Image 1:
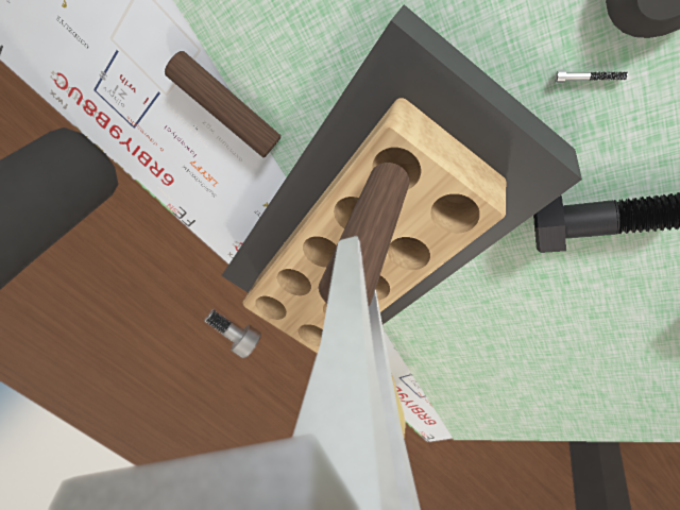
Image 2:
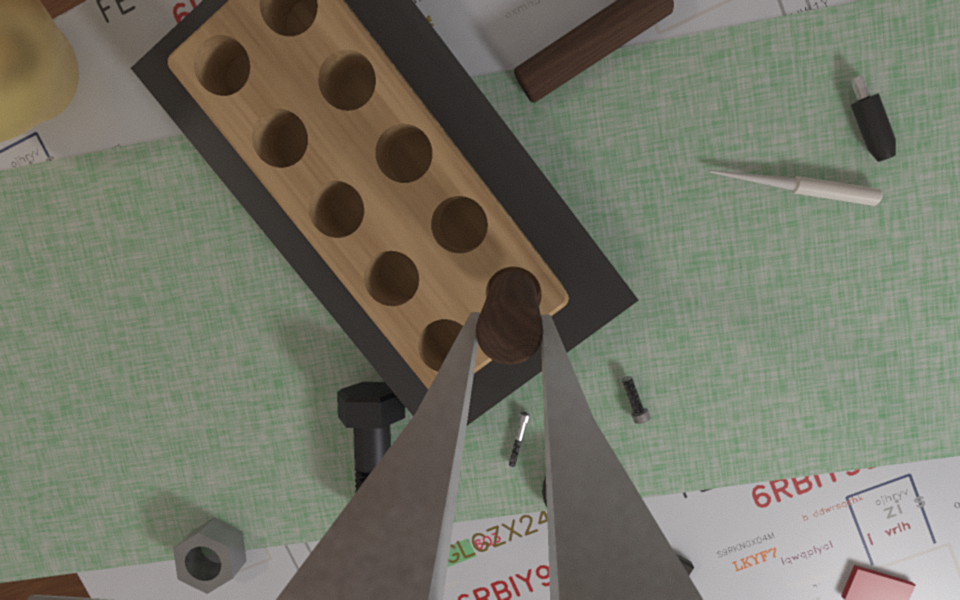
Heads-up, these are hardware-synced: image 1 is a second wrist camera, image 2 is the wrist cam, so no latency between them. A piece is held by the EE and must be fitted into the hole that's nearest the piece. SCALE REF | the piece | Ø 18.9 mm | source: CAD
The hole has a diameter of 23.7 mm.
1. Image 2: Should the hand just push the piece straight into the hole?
Yes. It's lined up and straight, so push it straight in.

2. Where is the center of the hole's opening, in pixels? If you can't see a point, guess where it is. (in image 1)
[396, 170]

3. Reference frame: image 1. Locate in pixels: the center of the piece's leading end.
[389, 179]

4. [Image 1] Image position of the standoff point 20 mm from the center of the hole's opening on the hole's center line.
[387, 192]

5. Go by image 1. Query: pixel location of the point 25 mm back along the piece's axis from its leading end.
[377, 209]

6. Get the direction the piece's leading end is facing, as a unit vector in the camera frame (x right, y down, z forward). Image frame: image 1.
[0.28, -0.63, 0.72]

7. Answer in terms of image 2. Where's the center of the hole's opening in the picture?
[513, 294]

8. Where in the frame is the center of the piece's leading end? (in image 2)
[512, 293]

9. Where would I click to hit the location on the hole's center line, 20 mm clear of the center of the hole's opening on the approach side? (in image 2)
[512, 301]

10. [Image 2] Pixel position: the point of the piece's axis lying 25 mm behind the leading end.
[512, 303]

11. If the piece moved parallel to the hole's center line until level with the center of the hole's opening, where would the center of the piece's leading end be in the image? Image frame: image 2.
[513, 290]

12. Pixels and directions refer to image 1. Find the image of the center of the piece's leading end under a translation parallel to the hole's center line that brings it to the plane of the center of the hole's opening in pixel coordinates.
[393, 170]
